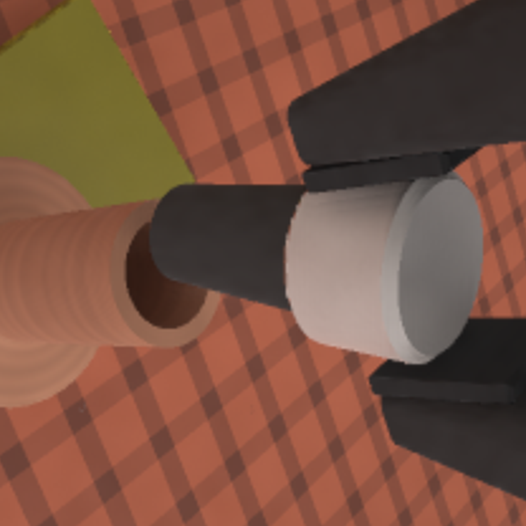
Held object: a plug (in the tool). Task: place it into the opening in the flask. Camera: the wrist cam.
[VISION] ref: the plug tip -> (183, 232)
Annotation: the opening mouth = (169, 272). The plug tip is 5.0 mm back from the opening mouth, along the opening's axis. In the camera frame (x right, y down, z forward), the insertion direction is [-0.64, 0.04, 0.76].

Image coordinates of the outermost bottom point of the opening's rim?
(173, 328)

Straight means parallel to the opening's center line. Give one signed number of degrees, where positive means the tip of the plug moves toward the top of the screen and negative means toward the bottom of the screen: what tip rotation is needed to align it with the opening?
-10

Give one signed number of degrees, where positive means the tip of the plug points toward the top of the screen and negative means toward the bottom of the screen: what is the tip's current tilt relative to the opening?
10

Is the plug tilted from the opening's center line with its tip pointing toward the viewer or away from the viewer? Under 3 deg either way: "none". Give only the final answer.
Toward

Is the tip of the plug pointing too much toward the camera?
Yes

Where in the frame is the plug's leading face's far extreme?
(215, 229)

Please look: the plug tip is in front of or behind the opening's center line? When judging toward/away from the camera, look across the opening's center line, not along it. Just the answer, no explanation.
In front

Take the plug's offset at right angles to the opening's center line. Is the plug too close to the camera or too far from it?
Too close

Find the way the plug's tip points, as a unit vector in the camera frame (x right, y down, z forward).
[-0.71, -0.13, 0.69]

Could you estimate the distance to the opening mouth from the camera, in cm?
10.7 cm

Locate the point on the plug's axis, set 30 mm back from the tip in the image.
(431, 266)

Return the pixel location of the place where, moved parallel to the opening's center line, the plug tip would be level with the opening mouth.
(154, 235)
